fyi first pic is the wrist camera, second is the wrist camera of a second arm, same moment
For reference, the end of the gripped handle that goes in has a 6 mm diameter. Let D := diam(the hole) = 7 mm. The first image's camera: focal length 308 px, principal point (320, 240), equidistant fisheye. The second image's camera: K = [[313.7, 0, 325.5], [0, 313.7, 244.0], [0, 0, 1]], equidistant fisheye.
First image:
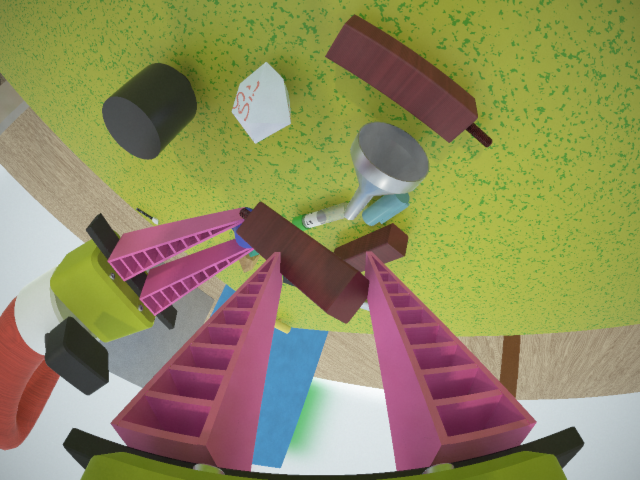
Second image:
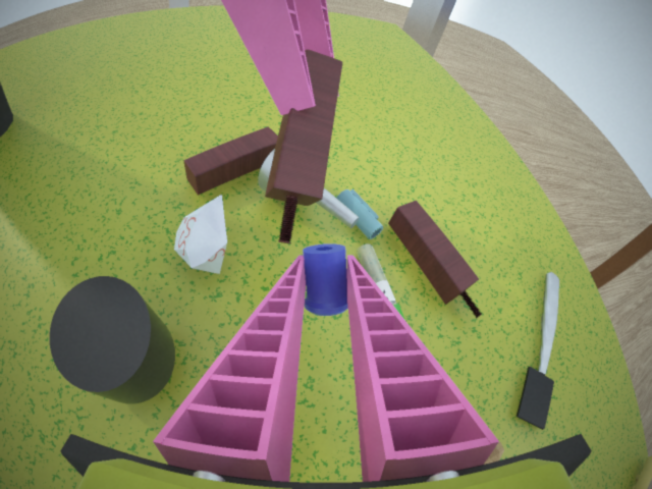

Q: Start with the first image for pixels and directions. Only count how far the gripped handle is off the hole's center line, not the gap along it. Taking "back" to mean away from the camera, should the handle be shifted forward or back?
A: back
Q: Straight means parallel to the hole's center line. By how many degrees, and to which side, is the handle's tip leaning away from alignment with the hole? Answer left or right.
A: 19 degrees, left
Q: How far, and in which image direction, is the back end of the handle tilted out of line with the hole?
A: 19° to the right
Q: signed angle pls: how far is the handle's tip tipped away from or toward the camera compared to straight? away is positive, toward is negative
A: -9°
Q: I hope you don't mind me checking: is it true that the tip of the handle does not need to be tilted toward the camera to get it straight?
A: Yes
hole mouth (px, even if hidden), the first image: (249, 235)
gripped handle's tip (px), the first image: (243, 212)
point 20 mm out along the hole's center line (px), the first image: (253, 250)
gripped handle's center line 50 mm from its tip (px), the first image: (290, 250)
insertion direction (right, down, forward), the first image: [-0.33, -0.43, 0.84]
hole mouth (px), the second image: (324, 248)
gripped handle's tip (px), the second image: (284, 242)
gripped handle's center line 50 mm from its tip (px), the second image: (303, 136)
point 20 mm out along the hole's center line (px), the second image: (320, 200)
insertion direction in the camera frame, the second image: [0.07, 0.98, 0.21]
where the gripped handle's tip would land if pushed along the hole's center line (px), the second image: (285, 249)
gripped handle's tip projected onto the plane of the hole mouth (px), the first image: (242, 210)
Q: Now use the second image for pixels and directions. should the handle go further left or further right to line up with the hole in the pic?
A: further right
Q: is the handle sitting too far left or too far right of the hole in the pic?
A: too far left
